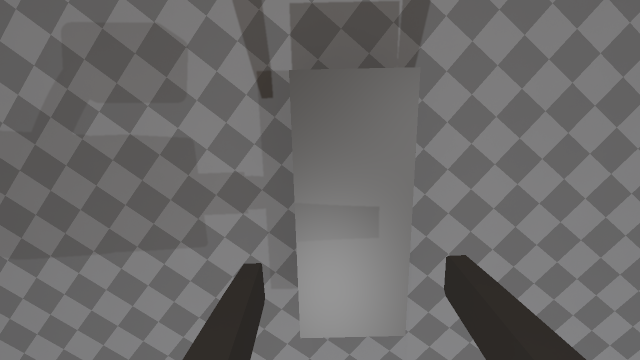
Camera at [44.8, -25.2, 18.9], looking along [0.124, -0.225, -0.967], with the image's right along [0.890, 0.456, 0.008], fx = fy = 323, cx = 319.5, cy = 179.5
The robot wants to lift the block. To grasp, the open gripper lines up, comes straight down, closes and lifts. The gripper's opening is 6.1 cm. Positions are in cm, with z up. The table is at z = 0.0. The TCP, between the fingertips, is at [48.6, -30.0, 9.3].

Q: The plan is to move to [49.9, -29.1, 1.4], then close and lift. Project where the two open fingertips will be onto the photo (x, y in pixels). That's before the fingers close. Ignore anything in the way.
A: [312, 200] and [418, 196]

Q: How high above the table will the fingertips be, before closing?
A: 1.4 cm

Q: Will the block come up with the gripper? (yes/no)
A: no

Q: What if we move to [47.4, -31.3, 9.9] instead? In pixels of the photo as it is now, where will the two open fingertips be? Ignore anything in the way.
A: [209, 309] and [397, 301]

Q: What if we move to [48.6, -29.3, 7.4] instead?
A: [278, 238] and [436, 232]

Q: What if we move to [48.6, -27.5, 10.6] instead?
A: [293, 236] and [512, 228]

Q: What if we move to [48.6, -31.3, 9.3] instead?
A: [248, 311] and [424, 304]

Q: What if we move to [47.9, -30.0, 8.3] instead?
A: [249, 258] and [418, 251]

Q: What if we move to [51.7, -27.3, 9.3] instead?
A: [383, 255] and [568, 248]

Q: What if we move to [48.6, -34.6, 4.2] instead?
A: [241, 297] and [359, 292]

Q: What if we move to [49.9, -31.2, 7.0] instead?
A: [288, 285] and [433, 279]
